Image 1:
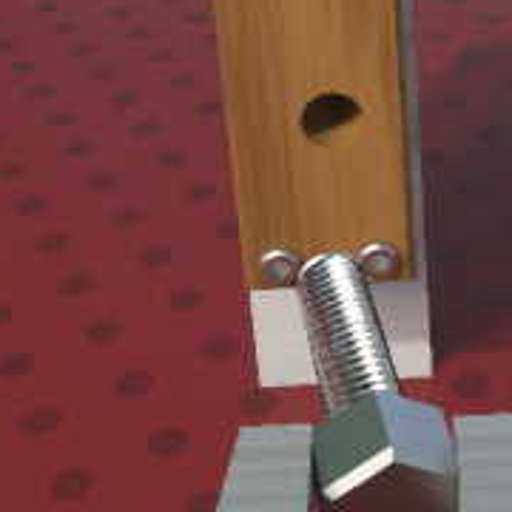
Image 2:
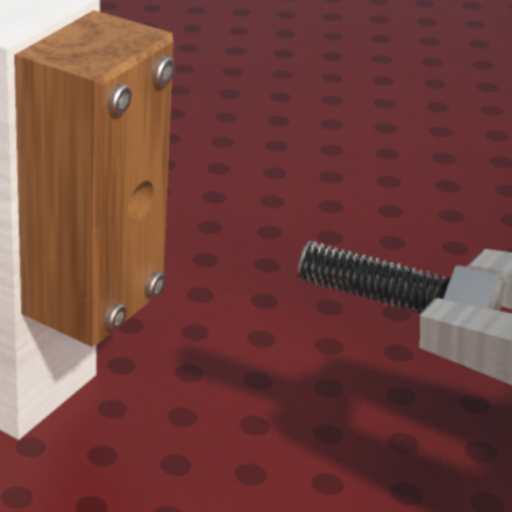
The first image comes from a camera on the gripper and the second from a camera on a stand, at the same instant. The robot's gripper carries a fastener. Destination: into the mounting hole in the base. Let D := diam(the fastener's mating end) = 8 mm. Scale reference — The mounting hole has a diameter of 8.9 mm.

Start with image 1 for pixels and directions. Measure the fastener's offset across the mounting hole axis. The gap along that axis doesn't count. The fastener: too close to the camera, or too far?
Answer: Too close
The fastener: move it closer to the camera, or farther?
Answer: Farther
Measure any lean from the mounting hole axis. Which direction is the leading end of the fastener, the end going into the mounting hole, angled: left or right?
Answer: left
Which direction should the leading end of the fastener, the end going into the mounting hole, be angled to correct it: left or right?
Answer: right
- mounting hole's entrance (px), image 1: (332,121)
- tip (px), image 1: (330,279)
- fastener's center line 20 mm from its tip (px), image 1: (364,403)
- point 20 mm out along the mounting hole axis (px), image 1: (331,203)
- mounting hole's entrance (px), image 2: (140,201)
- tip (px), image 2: (304,260)
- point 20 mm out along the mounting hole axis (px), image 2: (226,234)
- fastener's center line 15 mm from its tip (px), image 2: (384,282)
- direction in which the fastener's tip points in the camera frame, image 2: [-0.85, -0.25, 0.46]
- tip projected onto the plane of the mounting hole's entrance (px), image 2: (140,197)
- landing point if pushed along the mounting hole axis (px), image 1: (331,114)
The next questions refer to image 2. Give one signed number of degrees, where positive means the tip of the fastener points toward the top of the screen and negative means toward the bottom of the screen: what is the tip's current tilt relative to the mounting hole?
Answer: -6
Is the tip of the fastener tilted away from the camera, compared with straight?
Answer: No
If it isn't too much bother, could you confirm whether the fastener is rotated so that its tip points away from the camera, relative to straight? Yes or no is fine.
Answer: No
